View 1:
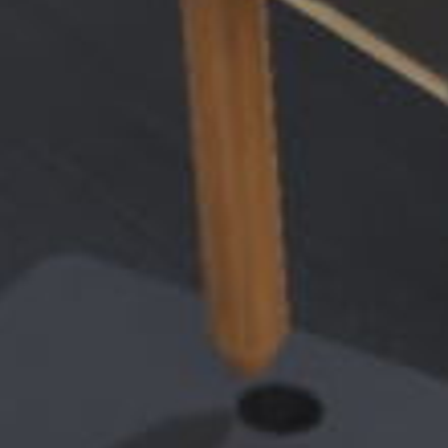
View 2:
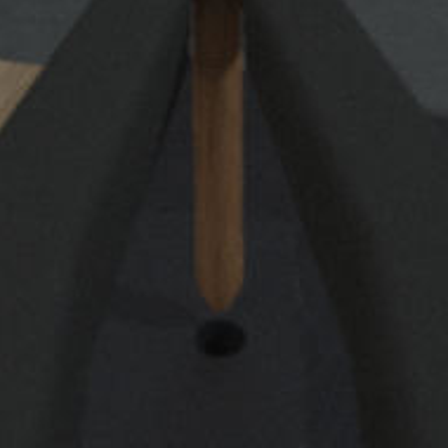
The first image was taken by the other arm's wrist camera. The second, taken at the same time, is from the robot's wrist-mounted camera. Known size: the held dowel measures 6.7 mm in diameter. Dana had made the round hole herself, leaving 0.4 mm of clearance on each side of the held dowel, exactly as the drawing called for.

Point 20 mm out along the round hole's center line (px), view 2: (224, 221)
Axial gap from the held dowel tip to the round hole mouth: 3.2 mm
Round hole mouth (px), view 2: (220, 338)
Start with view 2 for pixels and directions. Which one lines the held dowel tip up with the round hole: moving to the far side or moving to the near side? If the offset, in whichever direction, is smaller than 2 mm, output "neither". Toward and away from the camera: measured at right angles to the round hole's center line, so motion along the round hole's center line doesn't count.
Near side
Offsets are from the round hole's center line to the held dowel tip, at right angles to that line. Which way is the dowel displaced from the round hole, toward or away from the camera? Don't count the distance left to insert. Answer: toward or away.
away
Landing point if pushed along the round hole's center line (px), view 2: (218, 324)
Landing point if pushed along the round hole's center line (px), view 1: (249, 400)
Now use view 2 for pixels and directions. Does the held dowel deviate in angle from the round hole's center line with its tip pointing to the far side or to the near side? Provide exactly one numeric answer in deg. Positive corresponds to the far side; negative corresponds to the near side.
-5
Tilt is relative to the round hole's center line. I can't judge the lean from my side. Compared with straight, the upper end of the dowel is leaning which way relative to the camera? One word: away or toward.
away
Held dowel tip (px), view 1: (251, 368)
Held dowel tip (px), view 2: (219, 306)
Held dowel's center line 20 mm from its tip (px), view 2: (218, 183)
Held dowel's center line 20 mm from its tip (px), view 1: (235, 165)
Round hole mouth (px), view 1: (279, 408)
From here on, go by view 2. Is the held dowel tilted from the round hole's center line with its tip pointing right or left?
Right
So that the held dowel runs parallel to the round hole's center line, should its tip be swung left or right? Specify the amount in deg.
3° left
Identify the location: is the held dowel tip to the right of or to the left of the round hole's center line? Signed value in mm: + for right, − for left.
-0.3
